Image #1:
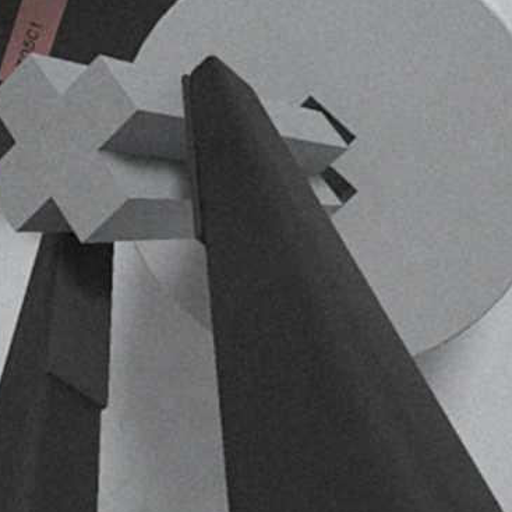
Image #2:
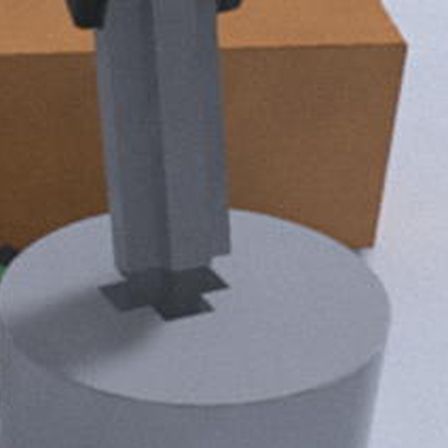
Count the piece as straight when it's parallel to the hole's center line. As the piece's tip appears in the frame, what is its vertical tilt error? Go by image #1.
Tip tilted down
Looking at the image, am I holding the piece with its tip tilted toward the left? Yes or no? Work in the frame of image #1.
No
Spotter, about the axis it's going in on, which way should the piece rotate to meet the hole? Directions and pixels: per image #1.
Counterclockwise
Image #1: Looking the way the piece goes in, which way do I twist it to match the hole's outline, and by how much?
Counterclockwise, 5.1°
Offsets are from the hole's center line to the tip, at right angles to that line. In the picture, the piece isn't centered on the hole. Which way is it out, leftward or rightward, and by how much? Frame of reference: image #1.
Rightward, 1.4 mm
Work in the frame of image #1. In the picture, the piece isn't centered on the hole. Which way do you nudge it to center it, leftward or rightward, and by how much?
Leftward, 1.4 mm
